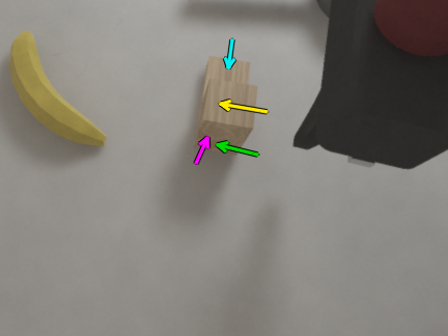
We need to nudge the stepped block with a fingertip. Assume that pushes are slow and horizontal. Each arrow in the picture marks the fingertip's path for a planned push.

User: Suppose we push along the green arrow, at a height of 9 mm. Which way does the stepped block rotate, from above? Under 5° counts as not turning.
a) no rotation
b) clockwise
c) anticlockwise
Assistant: b
